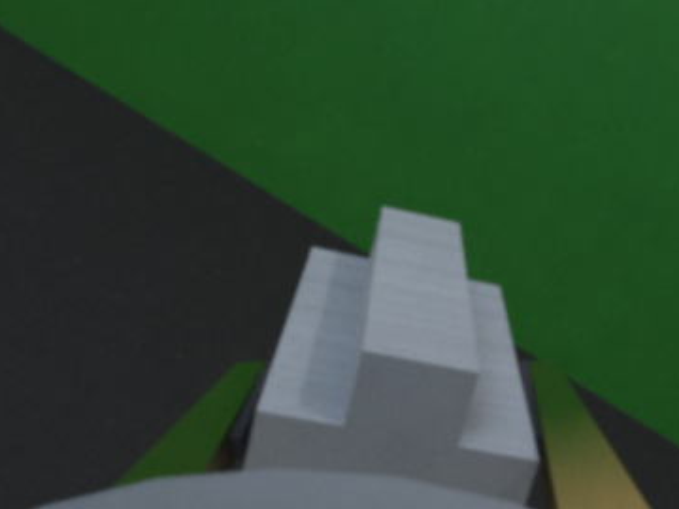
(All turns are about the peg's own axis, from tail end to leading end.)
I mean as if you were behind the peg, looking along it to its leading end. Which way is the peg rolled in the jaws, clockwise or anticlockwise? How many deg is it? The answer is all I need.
14° clockwise
